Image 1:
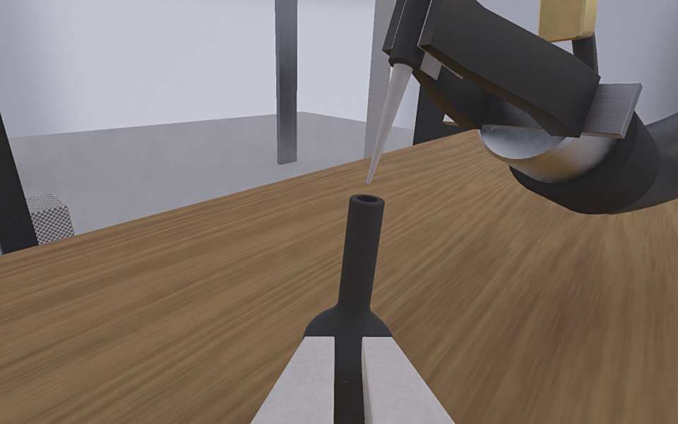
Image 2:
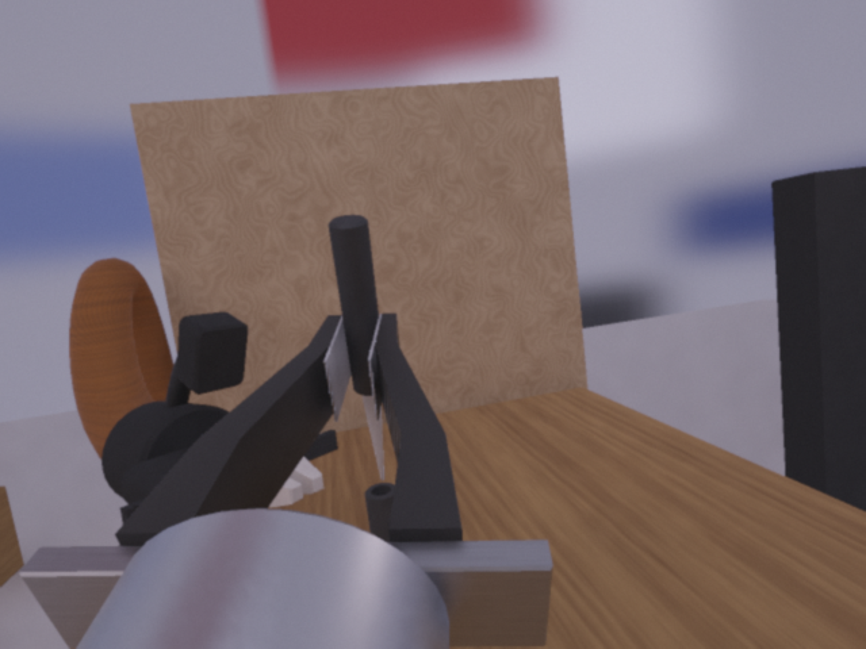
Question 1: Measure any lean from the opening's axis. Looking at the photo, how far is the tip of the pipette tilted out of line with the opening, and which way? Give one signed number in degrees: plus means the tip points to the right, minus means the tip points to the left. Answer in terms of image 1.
-10°
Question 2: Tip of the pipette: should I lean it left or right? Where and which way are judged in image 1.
Right.
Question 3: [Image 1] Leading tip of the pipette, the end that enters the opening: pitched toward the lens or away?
Toward the lens
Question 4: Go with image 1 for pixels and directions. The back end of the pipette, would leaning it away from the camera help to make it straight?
No
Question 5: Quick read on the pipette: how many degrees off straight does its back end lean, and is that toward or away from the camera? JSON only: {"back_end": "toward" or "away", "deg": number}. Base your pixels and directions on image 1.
{"back_end": "away", "deg": 14}
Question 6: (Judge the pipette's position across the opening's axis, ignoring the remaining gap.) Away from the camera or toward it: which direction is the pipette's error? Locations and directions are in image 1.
Away from the camera.
